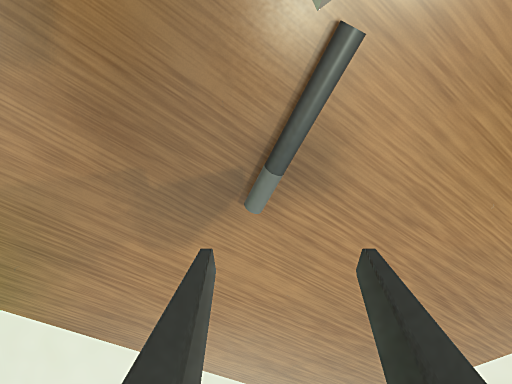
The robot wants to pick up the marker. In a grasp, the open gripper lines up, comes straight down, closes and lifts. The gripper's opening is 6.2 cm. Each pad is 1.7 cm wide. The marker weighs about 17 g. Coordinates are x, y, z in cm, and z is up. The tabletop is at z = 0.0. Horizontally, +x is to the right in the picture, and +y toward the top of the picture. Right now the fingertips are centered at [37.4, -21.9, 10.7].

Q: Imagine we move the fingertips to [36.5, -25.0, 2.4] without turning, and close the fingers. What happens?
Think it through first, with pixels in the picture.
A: Open fingertips: [220, 198] and [305, 197]
Their height above the table: 2.4 cm
Way in: clear.
Between the pads: nothing. They close 0.8 cm short of it.
Answer: The fingers miss it, and close on air.

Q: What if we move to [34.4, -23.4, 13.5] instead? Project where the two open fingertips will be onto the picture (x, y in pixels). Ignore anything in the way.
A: [128, 343] and [289, 344]

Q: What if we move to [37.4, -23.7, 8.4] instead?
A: [223, 247] and [339, 248]
